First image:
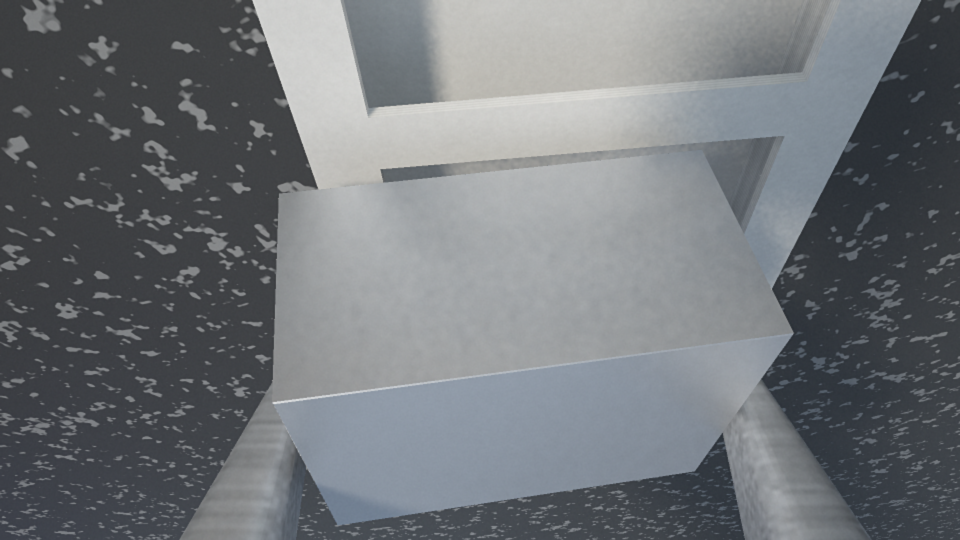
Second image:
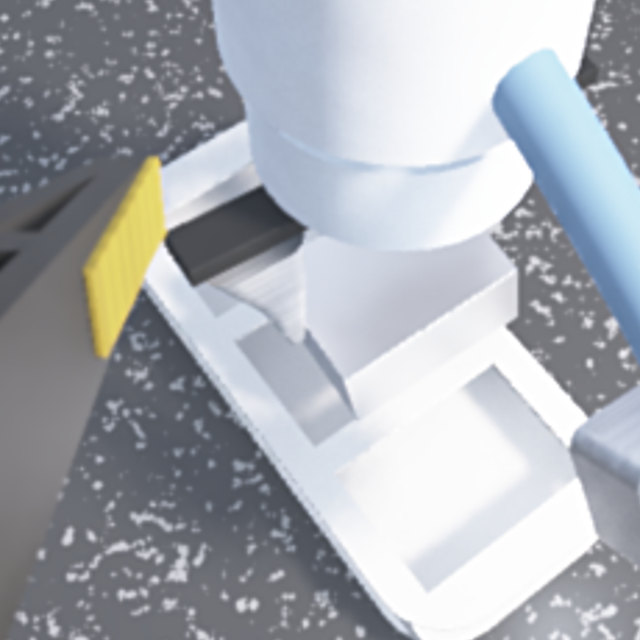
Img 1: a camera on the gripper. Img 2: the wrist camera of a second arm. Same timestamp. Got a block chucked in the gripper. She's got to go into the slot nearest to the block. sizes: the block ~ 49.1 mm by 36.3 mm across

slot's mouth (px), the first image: (573, 246)
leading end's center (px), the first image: (492, 265)
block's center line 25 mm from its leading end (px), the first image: (528, 438)
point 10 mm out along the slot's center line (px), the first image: (584, 303)
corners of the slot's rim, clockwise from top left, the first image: (380, 169), (784, 135), (715, 303), (417, 327)
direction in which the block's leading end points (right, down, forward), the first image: [-0.15, -0.79, 0.59]
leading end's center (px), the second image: (400, 315)
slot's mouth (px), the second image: (353, 338)
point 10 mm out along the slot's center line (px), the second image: (351, 320)
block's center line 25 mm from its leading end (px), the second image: (391, 270)
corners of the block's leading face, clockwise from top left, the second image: (283, 315), (438, 218), (517, 316), (358, 422)
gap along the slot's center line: 5.6 mm
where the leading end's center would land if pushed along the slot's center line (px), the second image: (400, 325)
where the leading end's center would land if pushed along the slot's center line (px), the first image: (489, 234)

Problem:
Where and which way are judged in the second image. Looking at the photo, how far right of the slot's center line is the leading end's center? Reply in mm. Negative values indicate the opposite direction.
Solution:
12.5

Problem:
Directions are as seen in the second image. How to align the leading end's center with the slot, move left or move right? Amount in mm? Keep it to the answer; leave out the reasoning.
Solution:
left, 12.5 mm

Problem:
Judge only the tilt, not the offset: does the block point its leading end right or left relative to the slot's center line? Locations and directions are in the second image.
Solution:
right

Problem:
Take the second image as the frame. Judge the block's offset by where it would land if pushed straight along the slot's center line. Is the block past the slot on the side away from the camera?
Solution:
Yes

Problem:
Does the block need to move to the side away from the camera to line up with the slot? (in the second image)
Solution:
No

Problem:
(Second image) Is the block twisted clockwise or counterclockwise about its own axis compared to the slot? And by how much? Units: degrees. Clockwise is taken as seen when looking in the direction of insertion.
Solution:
clockwise, 3.3°

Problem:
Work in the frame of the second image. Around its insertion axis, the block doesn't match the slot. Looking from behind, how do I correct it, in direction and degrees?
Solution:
Counter-clockwise by 3.3°

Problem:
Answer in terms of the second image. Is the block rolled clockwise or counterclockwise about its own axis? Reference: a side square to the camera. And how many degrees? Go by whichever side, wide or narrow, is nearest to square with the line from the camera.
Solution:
counterclockwise, 23.6°

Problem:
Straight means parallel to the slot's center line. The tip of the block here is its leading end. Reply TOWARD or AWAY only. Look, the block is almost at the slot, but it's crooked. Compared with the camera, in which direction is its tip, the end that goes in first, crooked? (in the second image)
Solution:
AWAY

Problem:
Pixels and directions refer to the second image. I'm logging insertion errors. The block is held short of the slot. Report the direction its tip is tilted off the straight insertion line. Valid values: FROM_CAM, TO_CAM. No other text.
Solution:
FROM_CAM
